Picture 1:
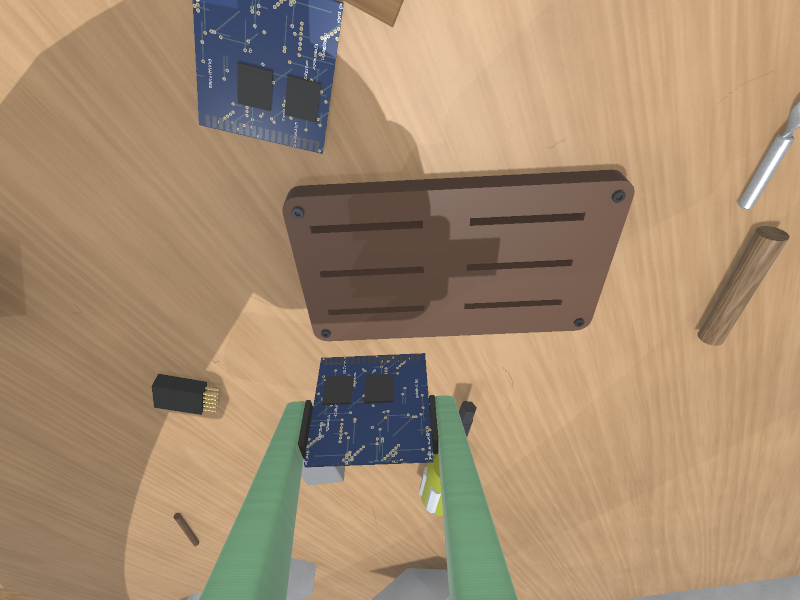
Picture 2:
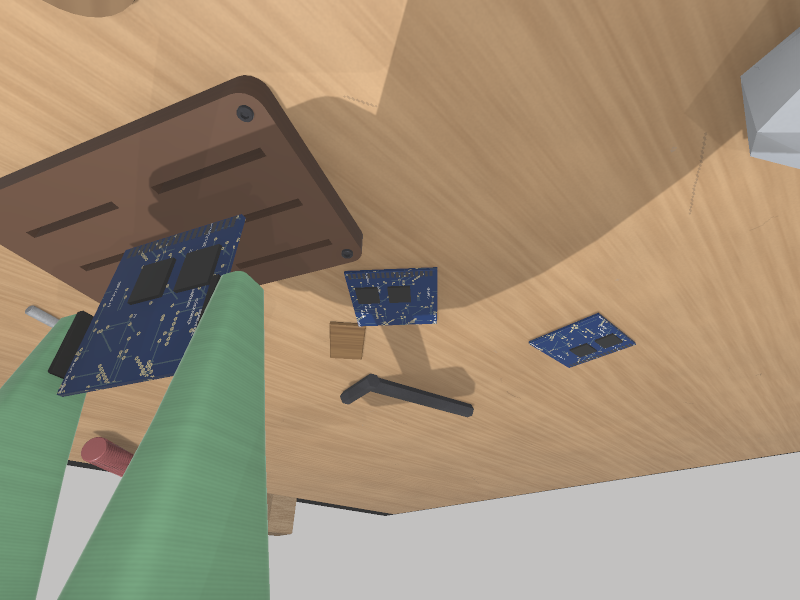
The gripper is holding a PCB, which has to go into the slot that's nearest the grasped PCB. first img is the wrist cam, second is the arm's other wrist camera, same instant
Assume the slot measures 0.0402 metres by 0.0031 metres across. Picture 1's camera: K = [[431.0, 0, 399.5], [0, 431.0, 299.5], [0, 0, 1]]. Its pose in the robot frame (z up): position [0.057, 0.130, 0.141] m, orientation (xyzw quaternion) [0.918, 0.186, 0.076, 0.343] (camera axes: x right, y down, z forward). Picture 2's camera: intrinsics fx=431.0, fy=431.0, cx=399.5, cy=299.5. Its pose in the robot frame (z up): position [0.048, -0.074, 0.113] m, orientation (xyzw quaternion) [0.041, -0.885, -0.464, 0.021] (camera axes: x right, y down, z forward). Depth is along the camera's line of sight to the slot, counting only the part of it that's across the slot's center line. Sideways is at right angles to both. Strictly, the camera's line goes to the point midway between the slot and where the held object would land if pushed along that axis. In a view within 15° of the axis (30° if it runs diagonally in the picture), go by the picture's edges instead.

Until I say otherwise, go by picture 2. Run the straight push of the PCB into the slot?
Yes. It's lined up and straight, so push it straight in.
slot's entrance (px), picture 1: (376, 310)
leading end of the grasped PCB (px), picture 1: (373, 356)
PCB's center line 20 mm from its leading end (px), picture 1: (371, 401)
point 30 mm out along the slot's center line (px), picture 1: (373, 366)
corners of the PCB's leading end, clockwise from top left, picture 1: (321, 357), (424, 352), (425, 355), (322, 360)
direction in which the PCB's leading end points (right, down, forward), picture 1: [-0.02, -0.66, 0.75]
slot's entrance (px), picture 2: (206, 172)
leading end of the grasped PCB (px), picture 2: (183, 234)
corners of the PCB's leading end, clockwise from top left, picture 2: (126, 249), (241, 213), (245, 217), (131, 252)
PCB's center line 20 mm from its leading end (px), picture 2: (159, 296)
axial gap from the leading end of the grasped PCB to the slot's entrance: 25.4 mm
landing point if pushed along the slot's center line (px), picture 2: (207, 171)
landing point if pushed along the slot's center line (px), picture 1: (375, 310)

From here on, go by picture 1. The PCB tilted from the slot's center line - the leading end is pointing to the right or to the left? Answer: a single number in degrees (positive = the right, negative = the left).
-0.2

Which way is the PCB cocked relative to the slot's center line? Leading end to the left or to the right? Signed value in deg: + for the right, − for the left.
-0.2
